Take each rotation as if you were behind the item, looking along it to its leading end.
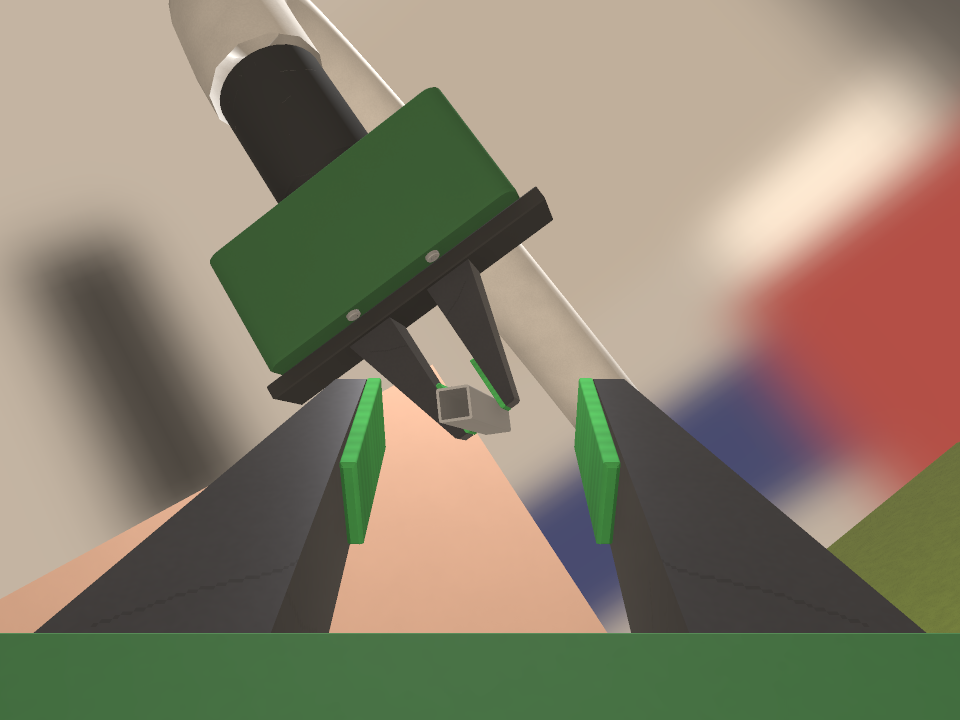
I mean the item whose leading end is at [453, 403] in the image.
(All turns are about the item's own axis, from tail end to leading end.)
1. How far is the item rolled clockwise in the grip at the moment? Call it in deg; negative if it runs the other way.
-27
